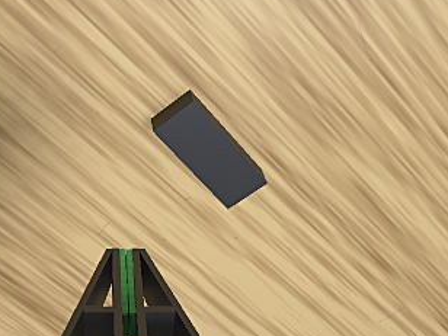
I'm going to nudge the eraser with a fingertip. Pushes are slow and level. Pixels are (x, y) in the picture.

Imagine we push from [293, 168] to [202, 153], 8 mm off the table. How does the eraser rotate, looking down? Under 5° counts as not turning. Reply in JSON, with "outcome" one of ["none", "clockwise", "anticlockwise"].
{"outcome": "clockwise"}
